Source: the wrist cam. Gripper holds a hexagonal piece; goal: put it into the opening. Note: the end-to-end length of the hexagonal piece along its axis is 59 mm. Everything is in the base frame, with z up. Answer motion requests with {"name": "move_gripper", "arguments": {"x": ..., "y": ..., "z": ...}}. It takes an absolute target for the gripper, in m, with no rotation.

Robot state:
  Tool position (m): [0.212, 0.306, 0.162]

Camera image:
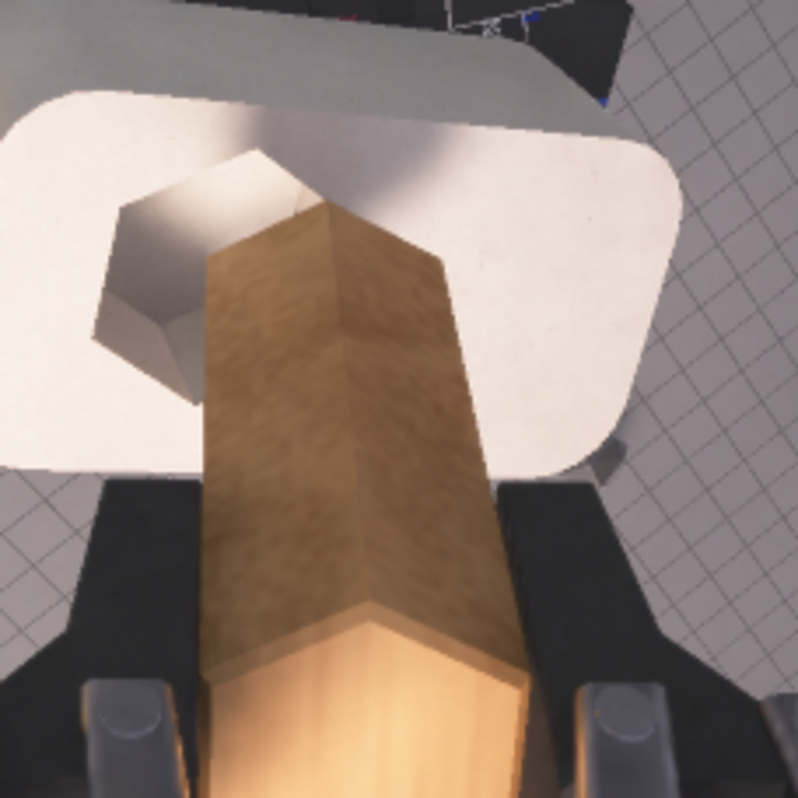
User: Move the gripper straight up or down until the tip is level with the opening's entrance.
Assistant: {"name": "move_gripper", "arguments": {"x": 0.212, "y": 0.306, "z": 0.145}}
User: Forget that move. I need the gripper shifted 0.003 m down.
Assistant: {"name": "move_gripper", "arguments": {"x": 0.212, "y": 0.306, "z": 0.159}}
